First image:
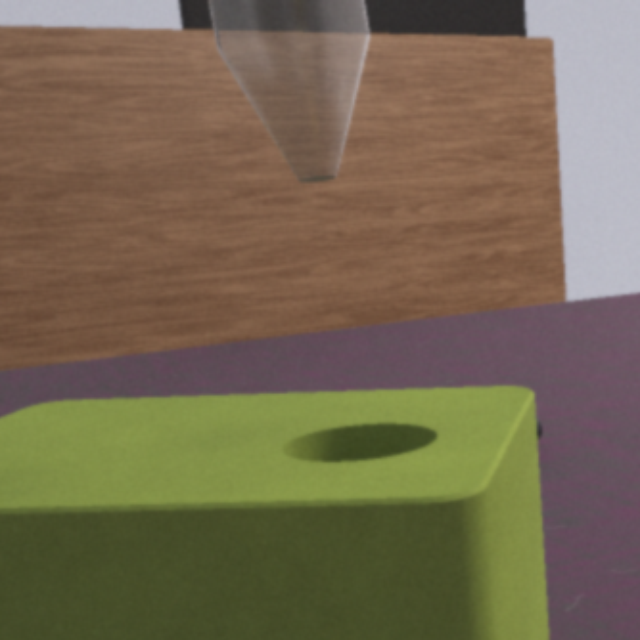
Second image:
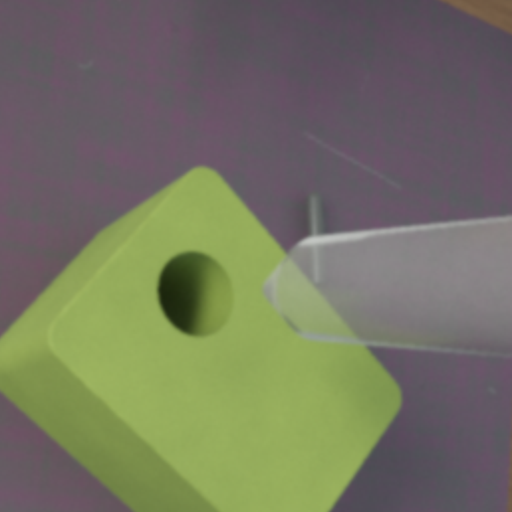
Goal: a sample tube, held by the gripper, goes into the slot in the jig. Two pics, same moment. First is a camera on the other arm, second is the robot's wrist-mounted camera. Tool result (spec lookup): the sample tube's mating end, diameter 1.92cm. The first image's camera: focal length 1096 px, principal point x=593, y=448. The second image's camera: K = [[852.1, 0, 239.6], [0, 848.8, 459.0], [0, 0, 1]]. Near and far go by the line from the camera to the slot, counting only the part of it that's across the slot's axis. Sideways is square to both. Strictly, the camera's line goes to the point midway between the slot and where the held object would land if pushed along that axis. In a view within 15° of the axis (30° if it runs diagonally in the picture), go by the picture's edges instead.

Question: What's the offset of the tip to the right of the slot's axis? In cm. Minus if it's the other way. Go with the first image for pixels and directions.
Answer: -0.20
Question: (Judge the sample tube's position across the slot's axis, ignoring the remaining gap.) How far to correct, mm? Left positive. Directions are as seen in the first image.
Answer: -2.0 mm
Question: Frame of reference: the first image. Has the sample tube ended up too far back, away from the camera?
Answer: Yes
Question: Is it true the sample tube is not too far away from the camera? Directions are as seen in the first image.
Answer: No
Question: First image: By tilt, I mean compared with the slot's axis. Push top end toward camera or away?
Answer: toward
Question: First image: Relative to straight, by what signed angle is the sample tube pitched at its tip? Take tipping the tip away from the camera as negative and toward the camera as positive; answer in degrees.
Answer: +9°
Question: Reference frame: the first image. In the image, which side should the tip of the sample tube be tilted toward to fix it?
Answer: Left
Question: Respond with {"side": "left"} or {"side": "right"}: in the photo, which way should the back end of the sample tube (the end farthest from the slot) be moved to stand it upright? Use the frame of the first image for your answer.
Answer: {"side": "right"}
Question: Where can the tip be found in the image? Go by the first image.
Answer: x=318, y=179
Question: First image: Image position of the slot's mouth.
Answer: x=360, y=441
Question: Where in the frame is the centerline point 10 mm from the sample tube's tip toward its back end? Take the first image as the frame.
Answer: x=304, y=101
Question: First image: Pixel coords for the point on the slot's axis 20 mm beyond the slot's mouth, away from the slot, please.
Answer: x=345, y=293
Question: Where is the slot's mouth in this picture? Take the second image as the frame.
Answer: x=196, y=294
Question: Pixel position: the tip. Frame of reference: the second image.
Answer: x=272, y=289
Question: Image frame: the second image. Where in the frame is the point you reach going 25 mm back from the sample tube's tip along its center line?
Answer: x=345, y=288
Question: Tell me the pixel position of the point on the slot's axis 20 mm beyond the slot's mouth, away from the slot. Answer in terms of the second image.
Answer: x=237, y=278
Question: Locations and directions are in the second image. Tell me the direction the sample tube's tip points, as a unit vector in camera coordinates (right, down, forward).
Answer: [-0.49, -0.17, 0.86]
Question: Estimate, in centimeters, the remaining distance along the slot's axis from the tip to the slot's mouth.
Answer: 3.46 cm
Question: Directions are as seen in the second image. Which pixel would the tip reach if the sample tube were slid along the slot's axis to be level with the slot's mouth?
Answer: x=195, y=315
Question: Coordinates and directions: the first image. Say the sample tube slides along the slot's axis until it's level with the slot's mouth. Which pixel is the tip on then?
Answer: x=345, y=434
